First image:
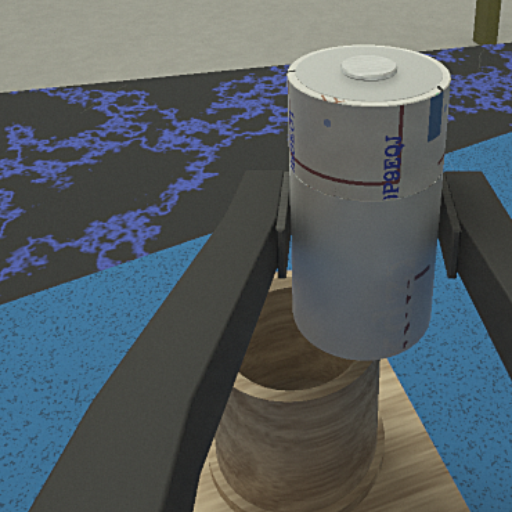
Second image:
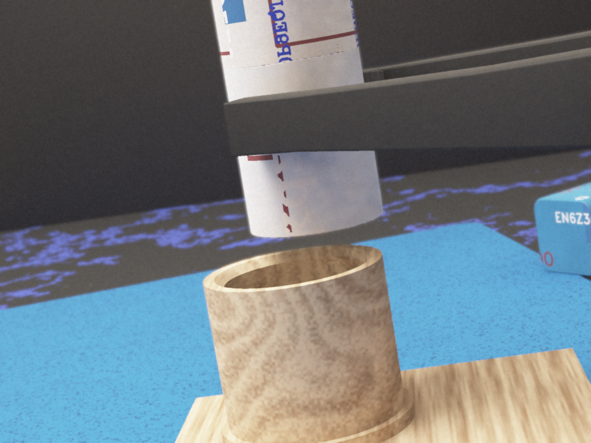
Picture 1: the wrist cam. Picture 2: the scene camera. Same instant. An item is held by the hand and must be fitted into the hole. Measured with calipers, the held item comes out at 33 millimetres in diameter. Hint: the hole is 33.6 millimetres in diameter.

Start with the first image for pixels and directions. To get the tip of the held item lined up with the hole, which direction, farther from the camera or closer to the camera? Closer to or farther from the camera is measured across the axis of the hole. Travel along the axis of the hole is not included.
farther
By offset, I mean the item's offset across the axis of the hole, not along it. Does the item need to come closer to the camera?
No.
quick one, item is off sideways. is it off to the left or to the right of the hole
to the right
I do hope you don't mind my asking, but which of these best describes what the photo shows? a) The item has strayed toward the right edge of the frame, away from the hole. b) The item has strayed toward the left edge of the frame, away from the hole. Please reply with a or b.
a
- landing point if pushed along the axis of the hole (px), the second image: [321, 250]
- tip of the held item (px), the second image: [317, 222]
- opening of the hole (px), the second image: [292, 267]
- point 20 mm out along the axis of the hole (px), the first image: [292, 260]
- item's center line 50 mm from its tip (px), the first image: [367, 119]
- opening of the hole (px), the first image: [294, 327]
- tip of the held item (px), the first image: [361, 307]
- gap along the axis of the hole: 6.9 mm
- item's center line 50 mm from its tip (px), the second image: [285, 19]
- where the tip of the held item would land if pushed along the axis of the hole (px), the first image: [361, 329]
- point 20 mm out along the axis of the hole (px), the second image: [278, 184]
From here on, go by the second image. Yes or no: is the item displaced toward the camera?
No
